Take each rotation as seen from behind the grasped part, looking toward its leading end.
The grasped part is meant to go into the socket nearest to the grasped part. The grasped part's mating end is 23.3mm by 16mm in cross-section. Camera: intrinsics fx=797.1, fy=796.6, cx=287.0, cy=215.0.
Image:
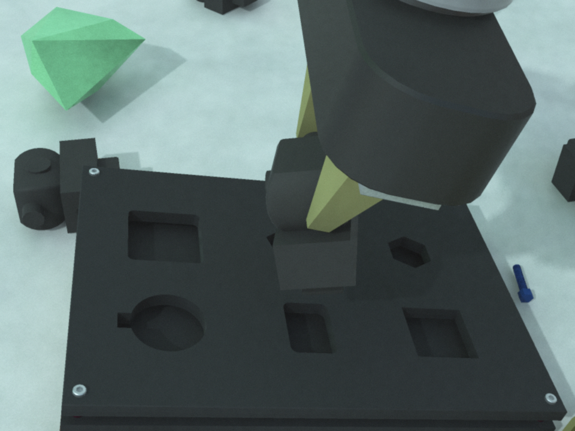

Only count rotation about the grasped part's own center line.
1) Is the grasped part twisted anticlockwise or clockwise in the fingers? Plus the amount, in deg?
Clockwise, 7°
